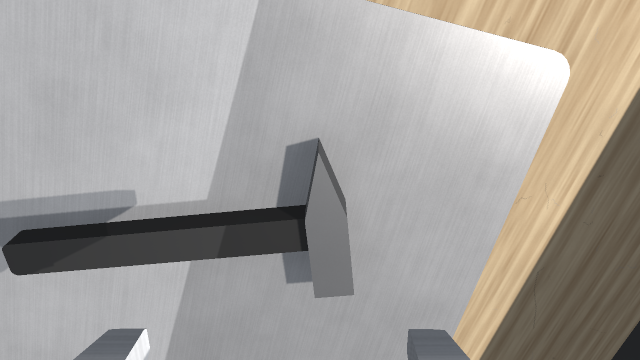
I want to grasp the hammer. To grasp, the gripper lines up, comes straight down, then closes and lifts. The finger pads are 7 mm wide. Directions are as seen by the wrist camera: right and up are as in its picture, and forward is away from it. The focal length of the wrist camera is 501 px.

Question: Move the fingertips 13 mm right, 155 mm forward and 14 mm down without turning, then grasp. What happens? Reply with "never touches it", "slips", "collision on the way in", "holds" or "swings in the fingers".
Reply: holds

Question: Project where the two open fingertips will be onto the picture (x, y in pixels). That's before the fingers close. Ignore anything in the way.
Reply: [273, 273] and [381, 273]

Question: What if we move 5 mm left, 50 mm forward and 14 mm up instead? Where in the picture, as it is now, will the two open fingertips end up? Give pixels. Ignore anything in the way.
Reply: [185, 245] and [363, 245]

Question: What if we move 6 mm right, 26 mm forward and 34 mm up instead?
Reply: [202, 182] and [412, 182]

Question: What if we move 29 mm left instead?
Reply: [16, 338] and [275, 338]

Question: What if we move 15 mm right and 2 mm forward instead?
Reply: [218, 335] and [472, 335]
